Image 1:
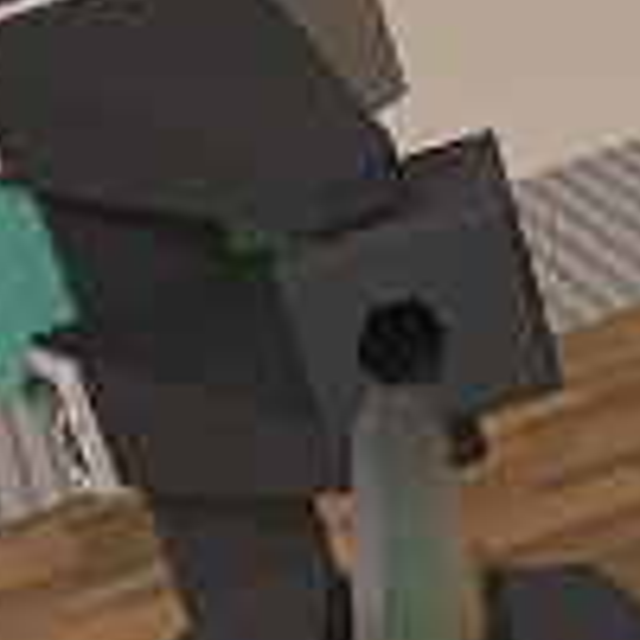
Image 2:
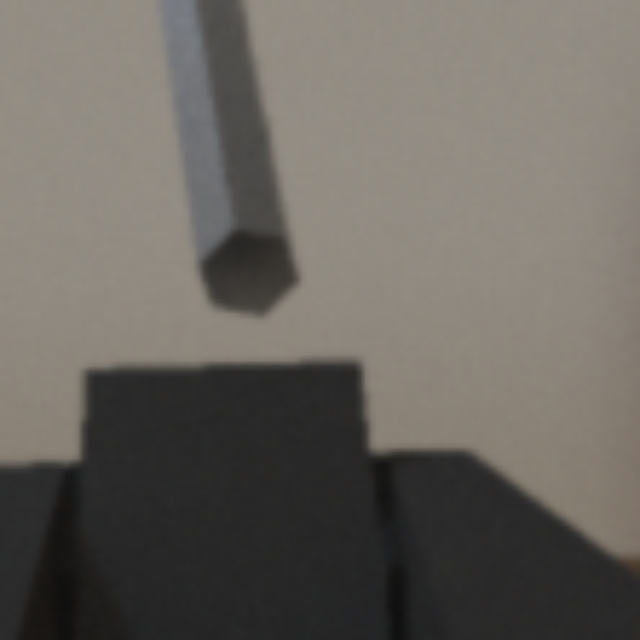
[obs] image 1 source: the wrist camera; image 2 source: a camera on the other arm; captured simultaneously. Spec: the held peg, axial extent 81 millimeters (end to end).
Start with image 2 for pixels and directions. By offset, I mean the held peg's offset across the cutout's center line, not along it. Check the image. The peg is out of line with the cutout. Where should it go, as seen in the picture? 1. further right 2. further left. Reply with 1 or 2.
2
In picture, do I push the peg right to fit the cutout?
No
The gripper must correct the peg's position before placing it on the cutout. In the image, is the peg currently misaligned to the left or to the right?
To the right
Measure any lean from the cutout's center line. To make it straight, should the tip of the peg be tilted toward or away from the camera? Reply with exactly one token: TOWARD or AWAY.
AWAY
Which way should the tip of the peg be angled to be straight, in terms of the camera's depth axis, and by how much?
Away from the camera, 2°
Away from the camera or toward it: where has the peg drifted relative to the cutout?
Toward it
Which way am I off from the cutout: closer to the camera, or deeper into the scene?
Closer to the camera.
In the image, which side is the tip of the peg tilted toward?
Right
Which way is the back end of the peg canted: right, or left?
It's canted left.
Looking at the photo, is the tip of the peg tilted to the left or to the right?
To the right.
